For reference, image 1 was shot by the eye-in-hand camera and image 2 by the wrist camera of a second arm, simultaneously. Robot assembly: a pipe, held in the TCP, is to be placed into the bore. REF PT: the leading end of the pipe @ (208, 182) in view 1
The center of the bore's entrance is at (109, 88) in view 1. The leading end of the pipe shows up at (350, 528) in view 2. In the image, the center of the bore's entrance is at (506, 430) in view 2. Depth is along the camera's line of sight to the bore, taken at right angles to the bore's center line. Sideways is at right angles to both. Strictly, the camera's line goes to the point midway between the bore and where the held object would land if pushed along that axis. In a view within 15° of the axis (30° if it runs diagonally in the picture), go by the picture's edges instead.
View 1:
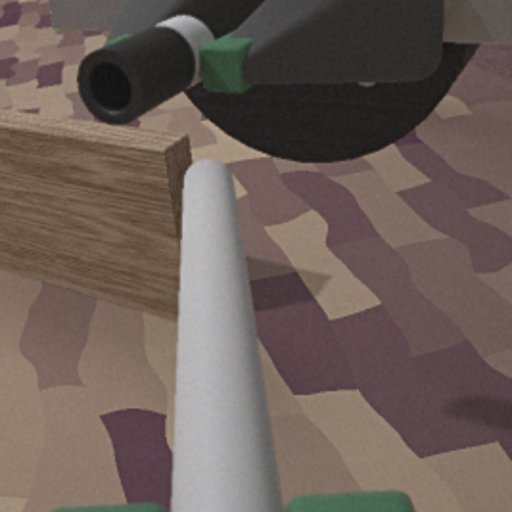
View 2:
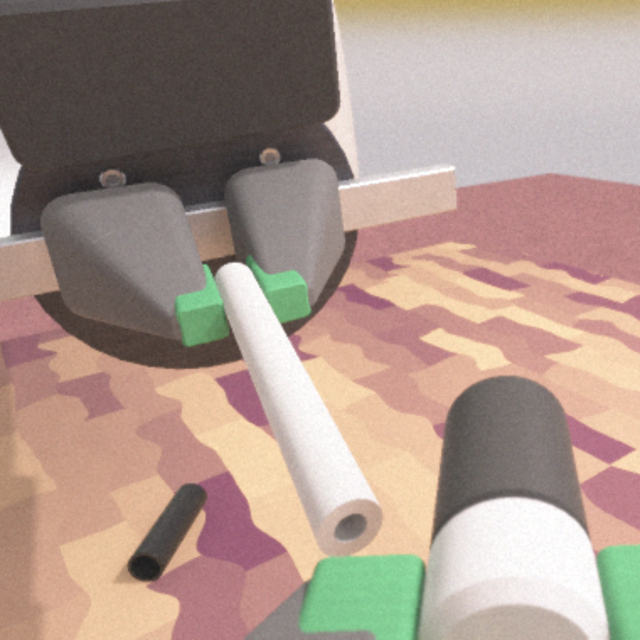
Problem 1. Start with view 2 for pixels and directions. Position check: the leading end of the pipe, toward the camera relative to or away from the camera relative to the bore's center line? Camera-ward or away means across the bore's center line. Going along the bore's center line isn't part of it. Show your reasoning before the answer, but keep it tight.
View 2: tip at (350, 528), bore at (506, 430)
View 1: tip at (208, 182), bore at (109, 88)
Let g be the gap along the axis, d the offset away from view 2's camera, and s the offset to the right in view 2
s ≈ -13.6 mm
In view 2 it looks -9.0 mm out along the axis: 0.56 g - 0.81 d - 0.16 s = -9.0
In view 1 it looks -6.3 mm out along the axis: 0.64 g + 0.18 d + 0.75 s = -6.3
Solving: g = 1.9 mm, d = 15.1 mm
=> Away
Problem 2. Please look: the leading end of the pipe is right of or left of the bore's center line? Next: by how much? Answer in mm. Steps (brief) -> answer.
Tip at (350, 528), bore at (506, 430)
Gap along the axis ≈ 1.8 mm
Pushed straight in, it lands at (346, 541)
Its miss has a component of 140.8 px left
Scale that way ≈ 10.35 px/mm
Offset = 140.8 / 10.35 = 13.6 mm
=> Left, 13.6 mm
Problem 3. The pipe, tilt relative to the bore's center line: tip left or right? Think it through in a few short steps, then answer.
Tip at (350, 528)
50 mm back along its center line: (256, 327)
If it were straight, that would be at (410, 322)
The difference has a component of 145.8 px left
At about 5.93 px/mm, that's 145.8 / 5.93 = 24.6 mm
Its rear end leans asin(24.6 / 50) = 29° that way, so its tip points right
=> Right
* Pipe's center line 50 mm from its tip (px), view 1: (222, 419)
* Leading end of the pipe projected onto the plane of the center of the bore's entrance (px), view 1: (214, 177)
